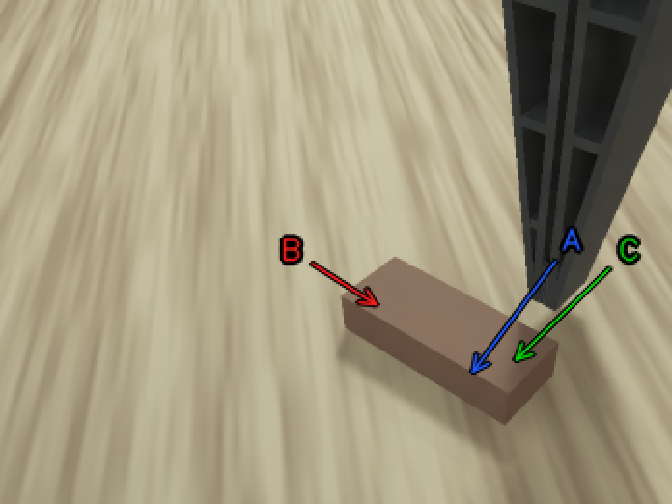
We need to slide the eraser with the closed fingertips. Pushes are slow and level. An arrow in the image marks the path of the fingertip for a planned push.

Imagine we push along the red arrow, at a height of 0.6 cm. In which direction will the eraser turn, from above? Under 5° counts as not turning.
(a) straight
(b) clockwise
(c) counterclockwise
a
